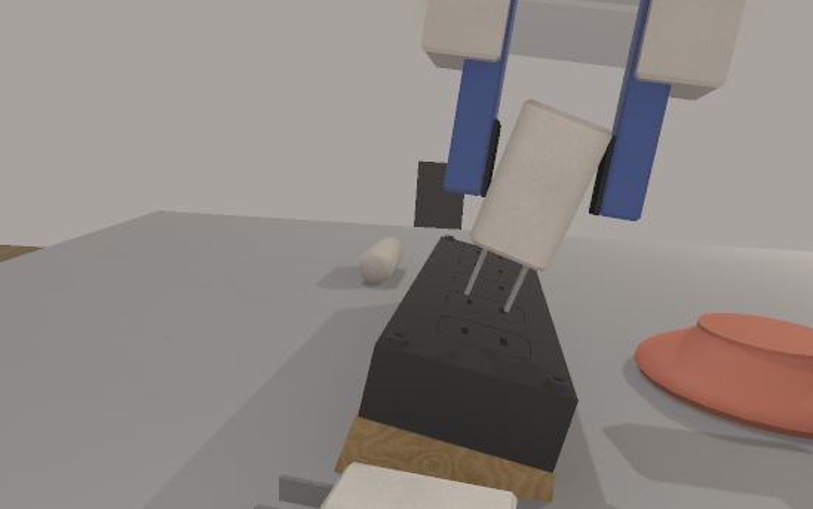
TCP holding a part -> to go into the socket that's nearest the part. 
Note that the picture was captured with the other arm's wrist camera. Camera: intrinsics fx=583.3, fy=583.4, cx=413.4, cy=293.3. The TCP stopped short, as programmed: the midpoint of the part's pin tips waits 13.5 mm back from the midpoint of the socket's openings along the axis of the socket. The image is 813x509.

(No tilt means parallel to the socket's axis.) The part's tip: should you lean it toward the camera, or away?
toward
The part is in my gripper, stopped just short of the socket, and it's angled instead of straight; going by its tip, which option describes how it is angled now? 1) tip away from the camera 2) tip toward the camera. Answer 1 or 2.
1
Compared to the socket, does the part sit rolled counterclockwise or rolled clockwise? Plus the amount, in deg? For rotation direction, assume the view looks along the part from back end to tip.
3.7° clockwise
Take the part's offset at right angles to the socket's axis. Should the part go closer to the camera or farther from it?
Farther
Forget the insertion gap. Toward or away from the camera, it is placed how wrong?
Too much toward the camera
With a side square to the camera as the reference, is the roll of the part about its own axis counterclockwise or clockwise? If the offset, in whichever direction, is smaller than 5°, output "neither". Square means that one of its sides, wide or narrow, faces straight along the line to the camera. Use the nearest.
neither
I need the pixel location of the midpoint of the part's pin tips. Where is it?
[486, 300]
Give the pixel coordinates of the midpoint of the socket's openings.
[483, 336]
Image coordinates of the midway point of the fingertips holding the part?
[538, 205]
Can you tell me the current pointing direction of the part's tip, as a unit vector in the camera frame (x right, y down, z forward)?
[-0.34, 0.87, 0.35]
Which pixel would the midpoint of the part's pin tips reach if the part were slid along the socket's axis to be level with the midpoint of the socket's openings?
[475, 341]
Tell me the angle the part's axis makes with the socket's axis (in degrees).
8.5
